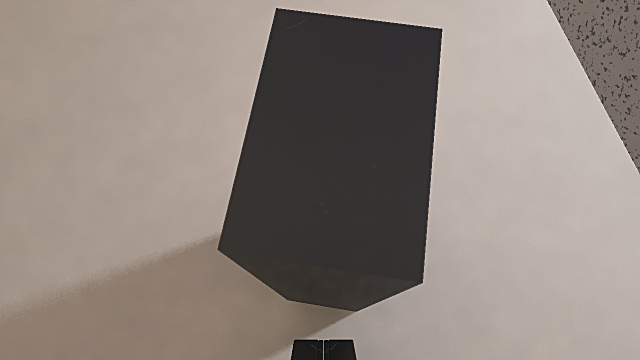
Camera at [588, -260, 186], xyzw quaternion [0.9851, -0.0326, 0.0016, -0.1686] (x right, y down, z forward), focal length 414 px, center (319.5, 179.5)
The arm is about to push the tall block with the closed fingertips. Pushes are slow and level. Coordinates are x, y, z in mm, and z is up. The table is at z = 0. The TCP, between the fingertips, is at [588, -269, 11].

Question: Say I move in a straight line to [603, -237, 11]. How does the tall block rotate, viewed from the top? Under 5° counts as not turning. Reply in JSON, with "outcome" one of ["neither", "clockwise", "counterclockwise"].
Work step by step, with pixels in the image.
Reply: The push goes from [323, 351] to [354, 266].
In the image, it goes mostly up.
The center of mass is at [332, 221]. Projected to the push's height, it's at [329, 250].
The push's line passes right of the center of mass.
Pushing up, right of the center of mass, turns it counterclockwise.
Answer: {"outcome": "counterclockwise"}
